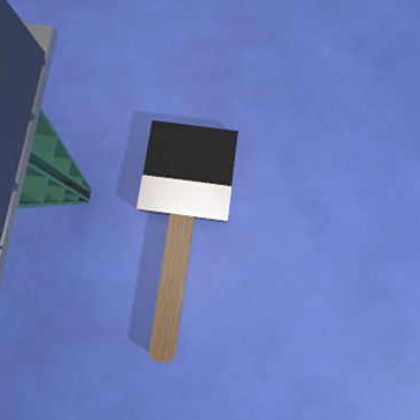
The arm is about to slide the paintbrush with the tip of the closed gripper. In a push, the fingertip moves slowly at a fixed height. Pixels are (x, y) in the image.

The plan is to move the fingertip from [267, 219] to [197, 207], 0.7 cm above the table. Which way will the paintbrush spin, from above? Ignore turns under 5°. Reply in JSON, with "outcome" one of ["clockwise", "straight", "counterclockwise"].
{"outcome": "straight"}
